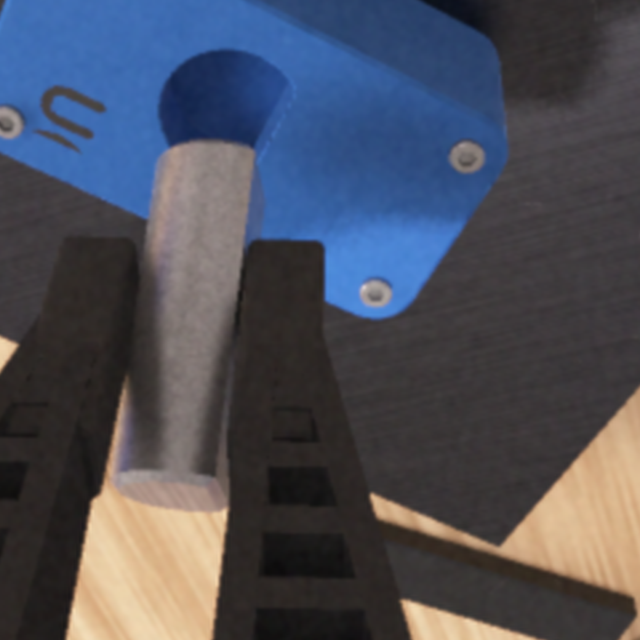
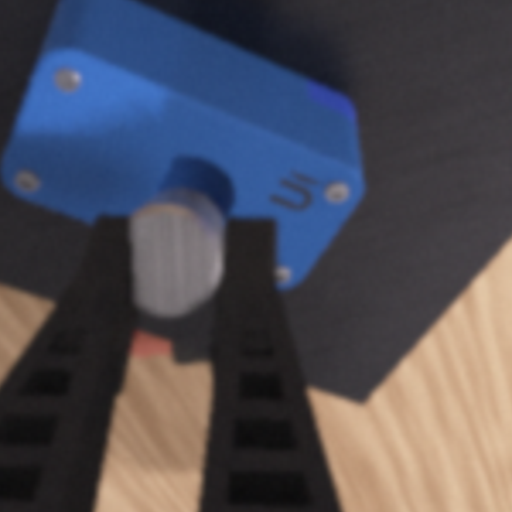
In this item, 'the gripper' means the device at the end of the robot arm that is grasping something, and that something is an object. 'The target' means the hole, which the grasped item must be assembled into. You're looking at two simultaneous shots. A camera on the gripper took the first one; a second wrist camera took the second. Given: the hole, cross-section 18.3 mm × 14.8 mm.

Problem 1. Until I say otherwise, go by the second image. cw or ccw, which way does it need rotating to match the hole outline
cw

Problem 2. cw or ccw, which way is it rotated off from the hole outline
ccw

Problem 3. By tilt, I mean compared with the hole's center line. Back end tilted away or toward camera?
toward
